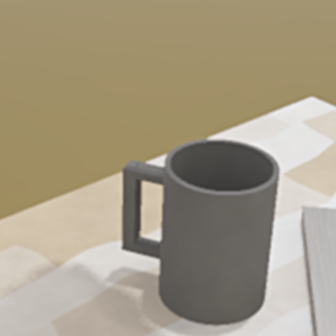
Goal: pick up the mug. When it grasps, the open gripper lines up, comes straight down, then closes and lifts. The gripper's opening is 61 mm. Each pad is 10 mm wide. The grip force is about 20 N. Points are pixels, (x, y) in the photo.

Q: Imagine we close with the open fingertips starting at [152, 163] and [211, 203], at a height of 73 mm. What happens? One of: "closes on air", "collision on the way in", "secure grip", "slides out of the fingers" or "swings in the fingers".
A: secure grip
